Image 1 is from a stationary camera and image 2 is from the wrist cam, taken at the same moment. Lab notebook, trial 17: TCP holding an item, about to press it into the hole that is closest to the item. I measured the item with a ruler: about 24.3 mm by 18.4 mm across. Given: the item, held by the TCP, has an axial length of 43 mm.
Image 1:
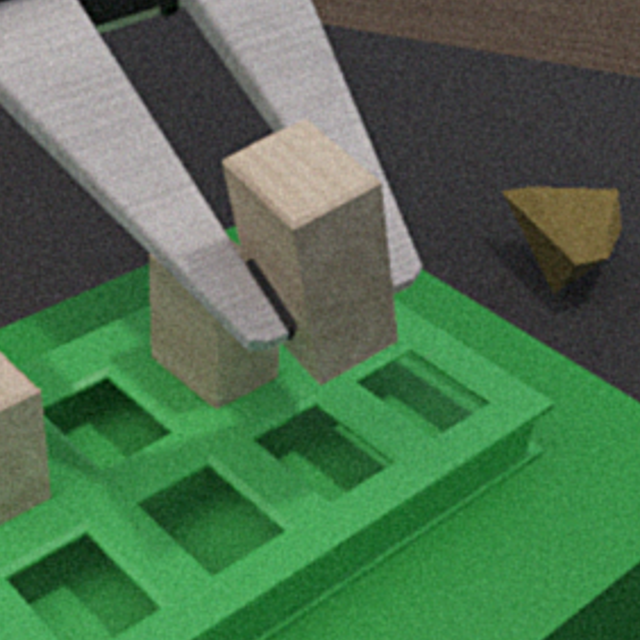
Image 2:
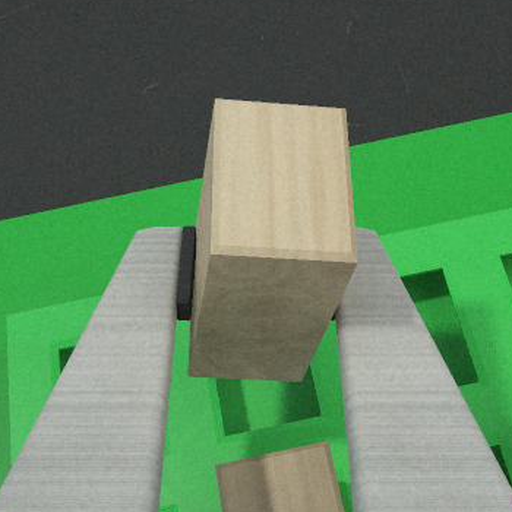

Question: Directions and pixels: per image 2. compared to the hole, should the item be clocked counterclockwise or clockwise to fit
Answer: counterclockwise
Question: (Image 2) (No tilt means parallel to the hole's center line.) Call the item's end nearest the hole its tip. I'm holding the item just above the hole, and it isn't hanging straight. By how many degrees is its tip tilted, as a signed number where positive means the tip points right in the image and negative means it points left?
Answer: -14°
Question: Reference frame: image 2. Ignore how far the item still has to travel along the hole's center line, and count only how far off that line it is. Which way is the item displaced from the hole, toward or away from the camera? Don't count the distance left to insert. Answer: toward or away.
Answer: toward
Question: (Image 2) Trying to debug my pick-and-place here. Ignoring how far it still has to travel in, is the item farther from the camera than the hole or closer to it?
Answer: Closer
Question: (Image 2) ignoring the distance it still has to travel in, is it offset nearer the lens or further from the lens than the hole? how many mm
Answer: nearer the lens, 1.8 mm
